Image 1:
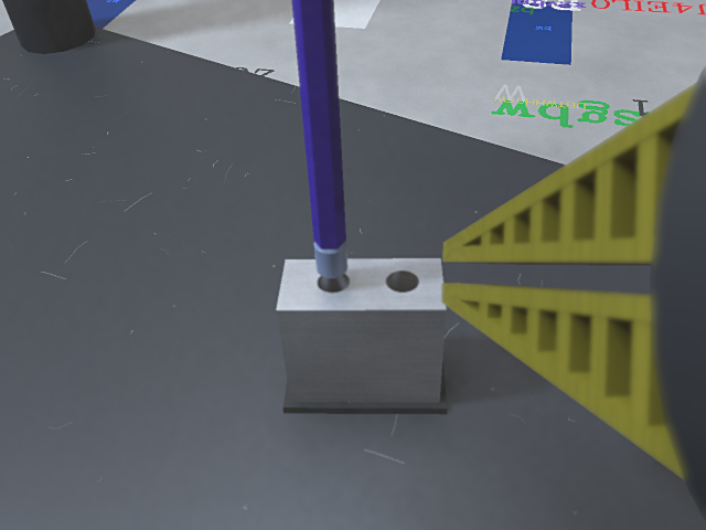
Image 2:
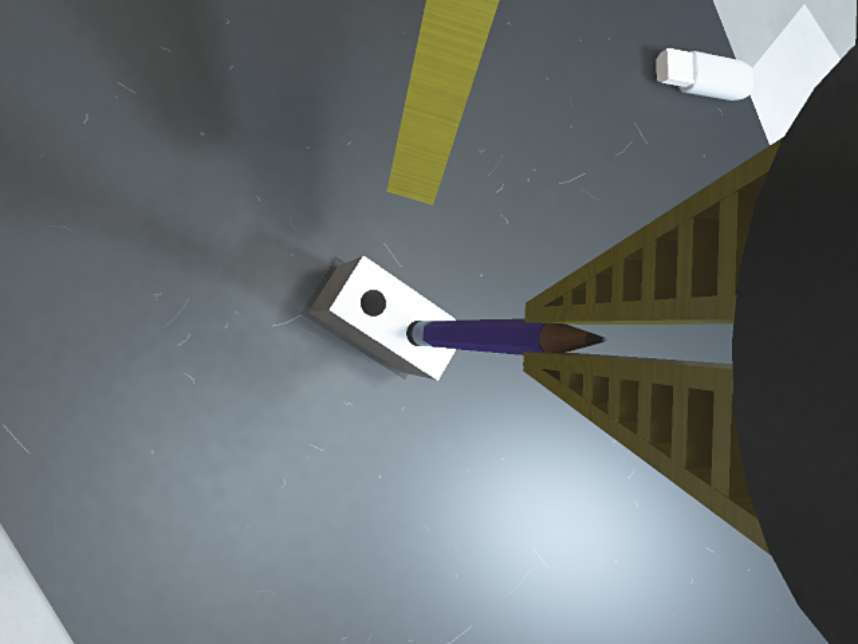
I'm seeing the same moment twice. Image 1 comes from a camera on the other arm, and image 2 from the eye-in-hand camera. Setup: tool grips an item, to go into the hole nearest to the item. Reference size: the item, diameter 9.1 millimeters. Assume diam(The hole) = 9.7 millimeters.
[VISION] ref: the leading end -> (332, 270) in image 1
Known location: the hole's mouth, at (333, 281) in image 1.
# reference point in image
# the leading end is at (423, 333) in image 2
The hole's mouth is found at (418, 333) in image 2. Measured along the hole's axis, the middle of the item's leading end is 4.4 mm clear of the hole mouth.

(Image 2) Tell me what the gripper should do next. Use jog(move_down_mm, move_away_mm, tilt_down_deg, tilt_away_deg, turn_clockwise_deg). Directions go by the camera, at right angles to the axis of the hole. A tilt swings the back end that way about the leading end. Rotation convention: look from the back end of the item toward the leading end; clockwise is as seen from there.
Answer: jog(0.0, -0.1, 0, 0, 0)
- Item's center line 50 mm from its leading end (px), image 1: (320, 110)
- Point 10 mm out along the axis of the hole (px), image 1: (331, 255)
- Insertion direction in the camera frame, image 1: [0.04, 0.77, 0.64]
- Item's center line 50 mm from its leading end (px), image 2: (483, 335)
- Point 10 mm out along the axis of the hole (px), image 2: (428, 333)
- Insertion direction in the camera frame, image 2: [-0.36, -0.01, 0.93]
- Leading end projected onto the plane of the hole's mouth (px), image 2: (419, 333)
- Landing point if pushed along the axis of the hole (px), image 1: (333, 281)
